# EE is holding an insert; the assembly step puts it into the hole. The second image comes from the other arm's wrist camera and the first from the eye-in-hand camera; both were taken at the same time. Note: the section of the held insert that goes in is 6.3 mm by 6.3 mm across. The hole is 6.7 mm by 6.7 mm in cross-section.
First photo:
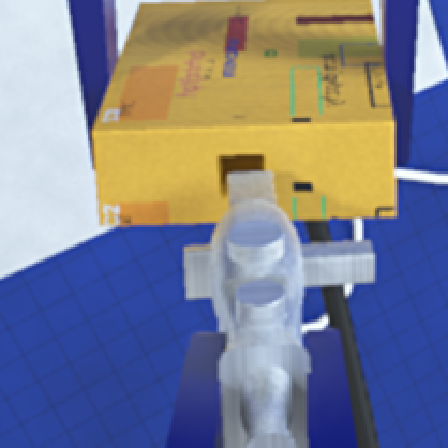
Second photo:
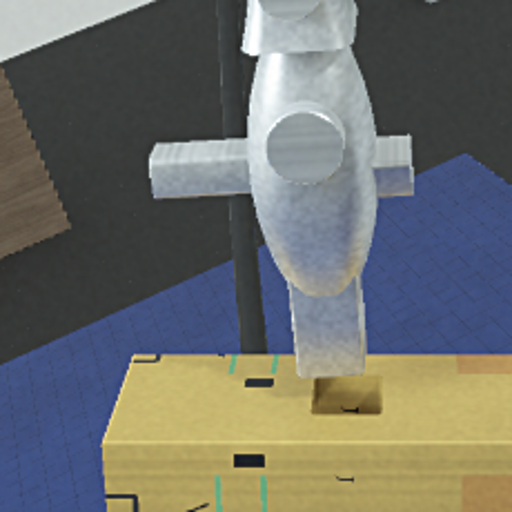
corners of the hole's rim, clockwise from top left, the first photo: (217, 155), (264, 153), (265, 197), (219, 198)
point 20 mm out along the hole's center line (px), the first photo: (235, 248)
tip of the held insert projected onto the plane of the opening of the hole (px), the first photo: (251, 180)
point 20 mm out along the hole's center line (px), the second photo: (345, 204)
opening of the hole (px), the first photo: (241, 176)
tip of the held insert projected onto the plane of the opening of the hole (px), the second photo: (333, 390)
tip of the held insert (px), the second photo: (333, 359)
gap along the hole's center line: 3.4 mm
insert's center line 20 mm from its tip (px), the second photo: (314, 166)
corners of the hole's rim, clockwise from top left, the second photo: (314, 375), (383, 375), (382, 415), (310, 415)
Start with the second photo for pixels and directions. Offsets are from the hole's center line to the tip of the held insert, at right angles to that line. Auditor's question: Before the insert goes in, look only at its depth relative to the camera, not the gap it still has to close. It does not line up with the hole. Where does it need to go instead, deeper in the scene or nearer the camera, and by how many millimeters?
Nearer the camera, 0.7 mm
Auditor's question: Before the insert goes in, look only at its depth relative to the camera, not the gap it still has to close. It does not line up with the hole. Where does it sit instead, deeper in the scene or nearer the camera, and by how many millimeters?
Deeper in the scene, 0.7 mm
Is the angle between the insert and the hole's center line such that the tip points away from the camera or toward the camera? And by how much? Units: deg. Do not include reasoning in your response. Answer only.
0°
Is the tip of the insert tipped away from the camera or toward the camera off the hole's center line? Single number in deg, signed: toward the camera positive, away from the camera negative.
0
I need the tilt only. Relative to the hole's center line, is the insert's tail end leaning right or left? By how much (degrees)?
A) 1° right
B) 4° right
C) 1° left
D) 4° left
D
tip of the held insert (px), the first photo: (250, 191)
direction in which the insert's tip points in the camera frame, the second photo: [0.07, 0.95, 0.30]
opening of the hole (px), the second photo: (347, 394)
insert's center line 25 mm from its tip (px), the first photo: (257, 288)
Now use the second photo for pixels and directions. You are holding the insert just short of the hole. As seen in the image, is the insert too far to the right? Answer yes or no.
No
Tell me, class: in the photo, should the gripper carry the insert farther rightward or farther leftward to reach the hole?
It should carry it farther rightward.
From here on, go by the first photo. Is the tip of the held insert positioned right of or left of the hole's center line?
right
